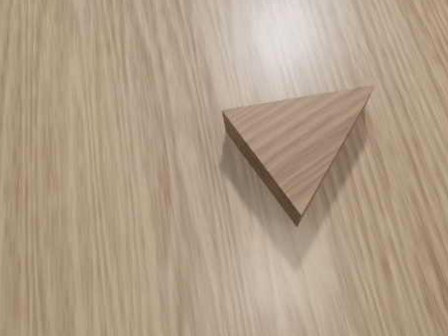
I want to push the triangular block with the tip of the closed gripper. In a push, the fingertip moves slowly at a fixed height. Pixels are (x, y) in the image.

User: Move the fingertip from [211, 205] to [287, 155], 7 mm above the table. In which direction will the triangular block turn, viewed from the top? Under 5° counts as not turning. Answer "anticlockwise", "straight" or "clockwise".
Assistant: straight
